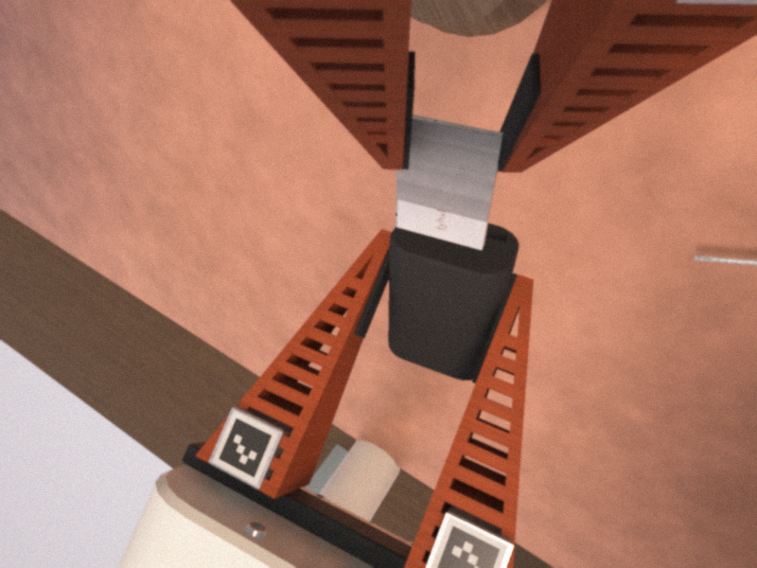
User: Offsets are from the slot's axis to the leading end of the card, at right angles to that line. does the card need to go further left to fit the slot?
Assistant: no
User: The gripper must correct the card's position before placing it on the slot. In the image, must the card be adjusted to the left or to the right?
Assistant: To the right
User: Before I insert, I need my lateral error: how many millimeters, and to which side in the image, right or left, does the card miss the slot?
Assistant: 6.5 mm, left
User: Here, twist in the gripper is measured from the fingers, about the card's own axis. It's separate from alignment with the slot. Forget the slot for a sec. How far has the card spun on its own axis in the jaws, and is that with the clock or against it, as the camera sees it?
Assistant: 21.4 degrees with the clock
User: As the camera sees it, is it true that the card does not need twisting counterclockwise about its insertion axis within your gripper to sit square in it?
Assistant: No
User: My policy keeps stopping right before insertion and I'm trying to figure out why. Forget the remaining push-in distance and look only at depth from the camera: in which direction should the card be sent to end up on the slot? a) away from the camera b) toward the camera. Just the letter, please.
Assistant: a
